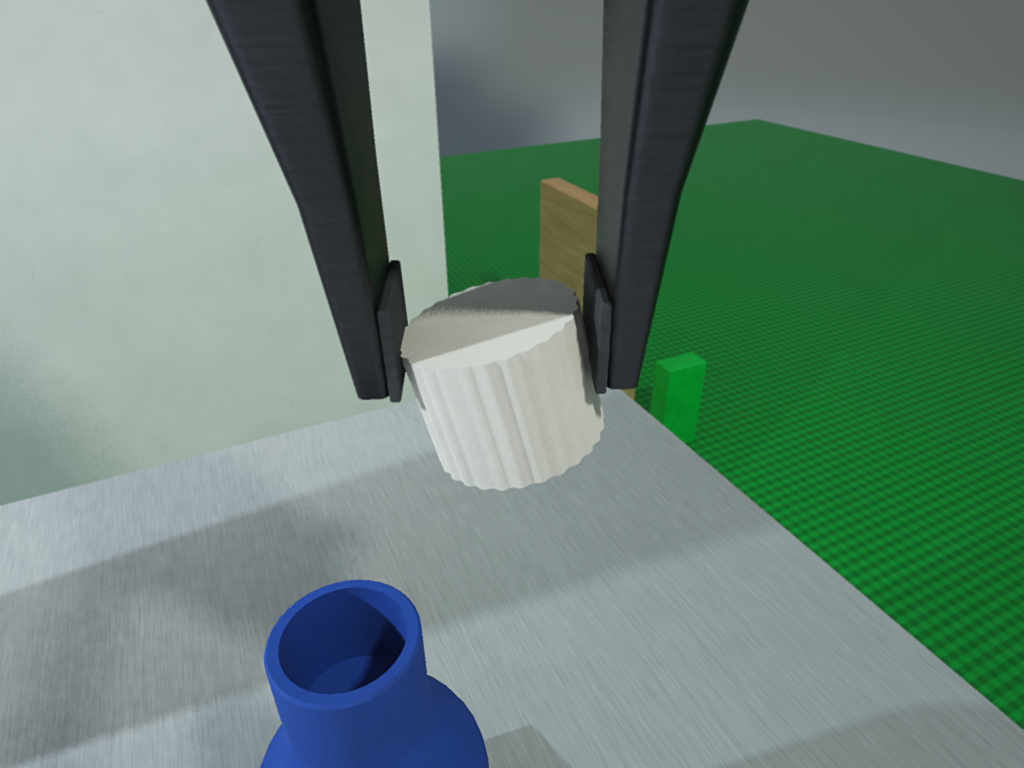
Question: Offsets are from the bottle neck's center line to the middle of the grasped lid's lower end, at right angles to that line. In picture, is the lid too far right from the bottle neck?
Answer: Yes
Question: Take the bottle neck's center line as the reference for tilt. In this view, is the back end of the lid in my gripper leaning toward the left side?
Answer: Yes
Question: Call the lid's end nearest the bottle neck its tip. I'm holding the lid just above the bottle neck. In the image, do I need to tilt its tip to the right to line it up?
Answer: No
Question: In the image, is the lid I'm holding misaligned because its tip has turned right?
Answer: Yes
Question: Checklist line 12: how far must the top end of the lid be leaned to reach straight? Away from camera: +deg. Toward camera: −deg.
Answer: -2°
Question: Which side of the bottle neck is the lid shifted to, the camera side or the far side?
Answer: The far side, 22.5 mm.
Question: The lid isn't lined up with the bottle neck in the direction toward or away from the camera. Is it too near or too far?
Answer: Too far
